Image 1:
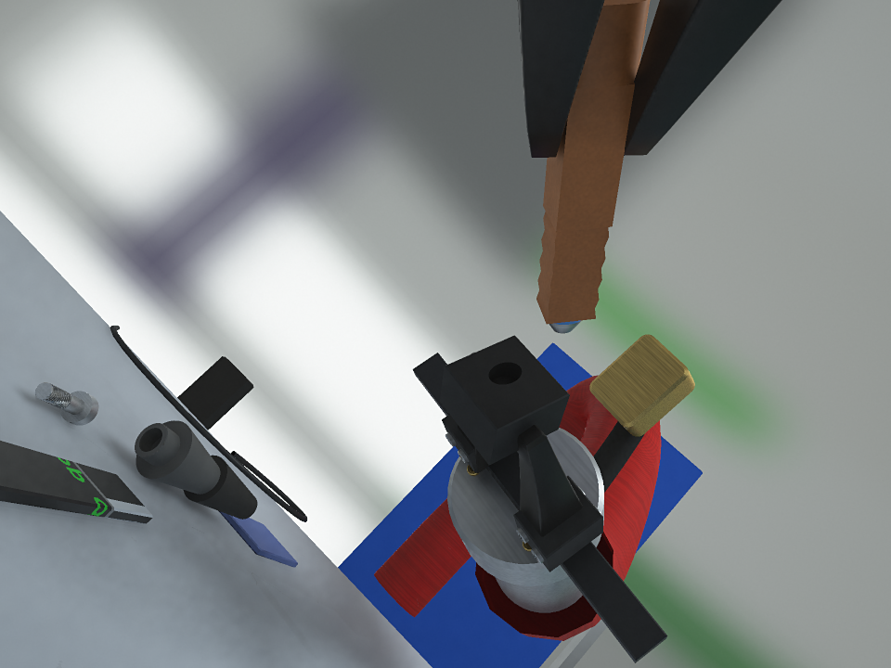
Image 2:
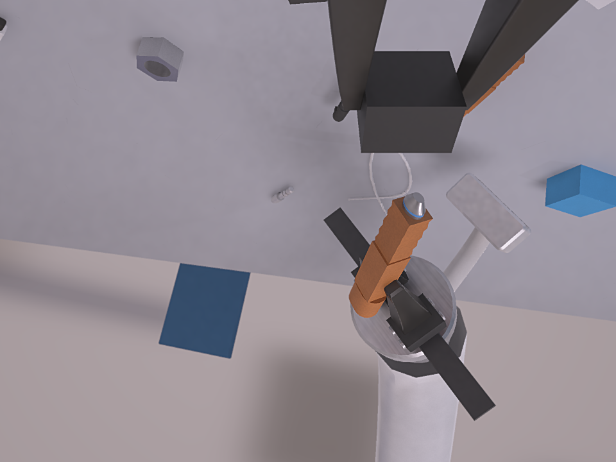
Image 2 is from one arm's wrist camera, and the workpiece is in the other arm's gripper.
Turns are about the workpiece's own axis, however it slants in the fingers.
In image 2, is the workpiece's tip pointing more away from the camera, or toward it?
toward
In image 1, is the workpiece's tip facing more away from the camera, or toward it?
away
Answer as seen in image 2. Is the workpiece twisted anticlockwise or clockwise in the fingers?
clockwise
